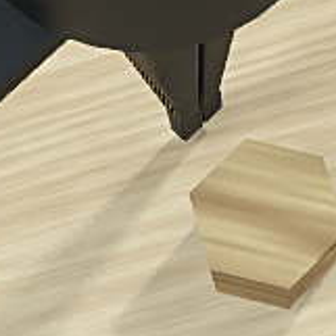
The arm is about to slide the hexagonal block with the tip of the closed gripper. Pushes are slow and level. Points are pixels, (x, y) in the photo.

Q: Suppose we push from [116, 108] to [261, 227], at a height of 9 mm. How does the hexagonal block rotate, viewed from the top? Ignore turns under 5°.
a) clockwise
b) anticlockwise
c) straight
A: c
